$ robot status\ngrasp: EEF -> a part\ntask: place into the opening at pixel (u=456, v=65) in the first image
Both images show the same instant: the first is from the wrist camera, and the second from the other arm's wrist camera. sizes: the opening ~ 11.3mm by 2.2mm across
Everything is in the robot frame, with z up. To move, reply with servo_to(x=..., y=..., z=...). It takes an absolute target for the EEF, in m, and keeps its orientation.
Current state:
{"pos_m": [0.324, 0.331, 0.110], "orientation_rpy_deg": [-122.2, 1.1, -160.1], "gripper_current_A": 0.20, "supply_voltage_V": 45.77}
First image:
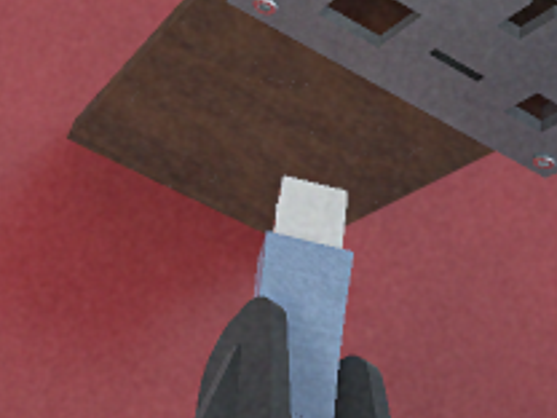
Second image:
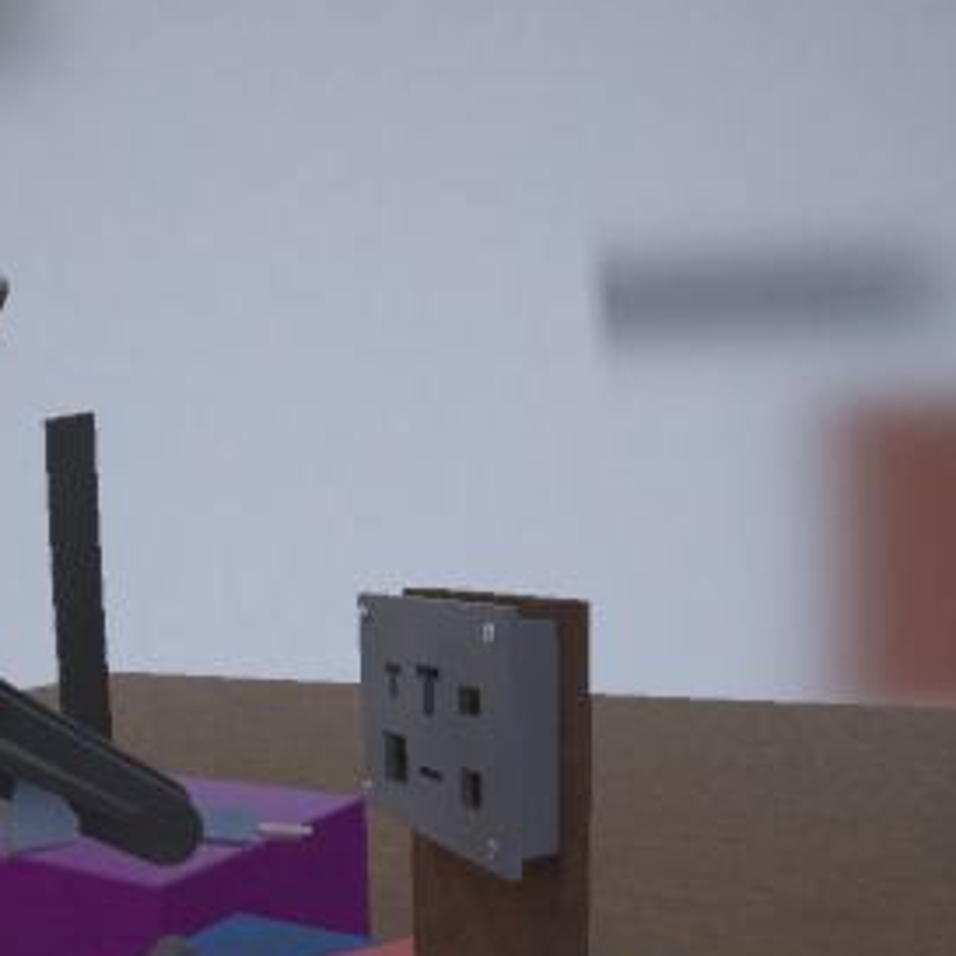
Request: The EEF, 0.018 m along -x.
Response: servo_to(x=0.306, y=0.331, z=0.110)
